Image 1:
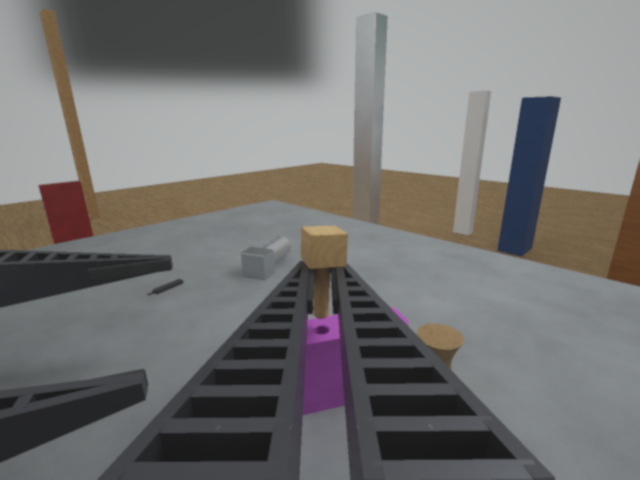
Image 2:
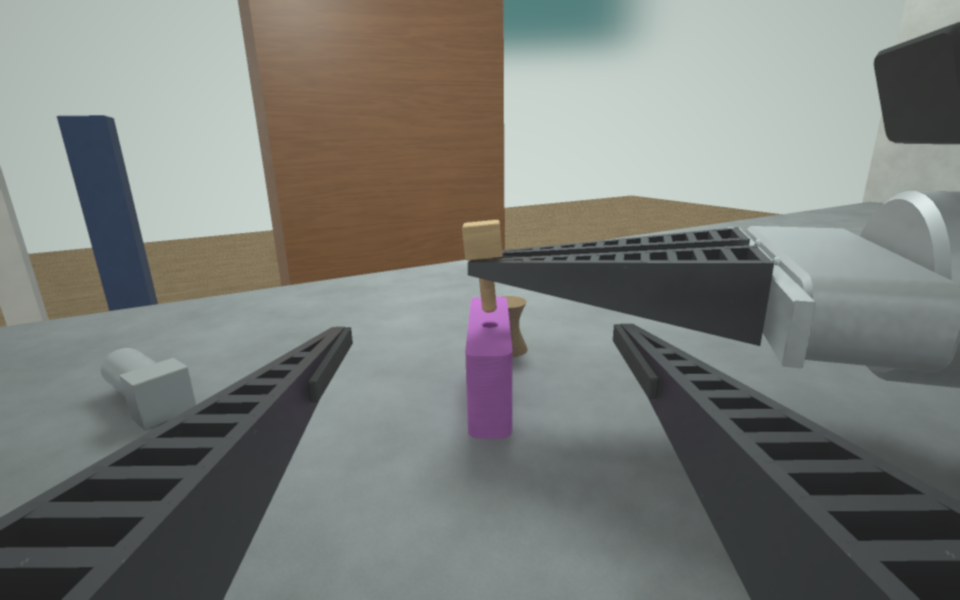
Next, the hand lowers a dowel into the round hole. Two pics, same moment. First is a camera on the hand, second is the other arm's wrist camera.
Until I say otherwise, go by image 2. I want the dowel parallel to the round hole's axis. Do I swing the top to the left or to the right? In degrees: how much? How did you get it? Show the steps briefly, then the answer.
Bottom at (489, 311)
30 mm back along its center line: (483, 252)
If it were straight, that would be at (488, 253)
The difference has a component of 4.8 px to the left
At about 2.06 px/mm, that's 4.8 / 2.06 = 2.3 mm
Its top leans asin(2.3 / 30) = 4° that way, so its bottom points to the right
=> Right, 4°
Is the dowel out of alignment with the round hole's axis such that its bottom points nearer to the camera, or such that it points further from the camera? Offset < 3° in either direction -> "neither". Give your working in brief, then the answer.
If it were straight, the dowel would be seen about 70° from end-on
It's seen about 74° from end-on
Its top leans 74 - 70 = 4° further from the camera, so its bottom points nearer to the camera
=> Nearer
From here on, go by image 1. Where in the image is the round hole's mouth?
(321, 329)
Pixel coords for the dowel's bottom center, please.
(321, 317)
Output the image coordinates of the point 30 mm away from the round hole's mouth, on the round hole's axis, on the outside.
(320, 274)
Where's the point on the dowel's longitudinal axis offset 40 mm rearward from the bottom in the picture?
(323, 238)
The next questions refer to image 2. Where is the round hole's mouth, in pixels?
(489, 324)
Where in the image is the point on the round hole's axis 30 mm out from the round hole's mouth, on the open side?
(489, 267)
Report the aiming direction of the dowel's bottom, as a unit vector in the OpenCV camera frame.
[0.10, 0.96, 0.25]
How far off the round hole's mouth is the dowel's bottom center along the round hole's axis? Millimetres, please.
7.1 mm
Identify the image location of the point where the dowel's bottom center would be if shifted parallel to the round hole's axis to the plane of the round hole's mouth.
(489, 324)
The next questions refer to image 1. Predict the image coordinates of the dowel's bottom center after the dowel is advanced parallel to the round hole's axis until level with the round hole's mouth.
(321, 329)
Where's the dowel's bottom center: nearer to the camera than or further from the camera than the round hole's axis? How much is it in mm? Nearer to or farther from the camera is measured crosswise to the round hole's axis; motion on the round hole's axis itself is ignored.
0.0 mm
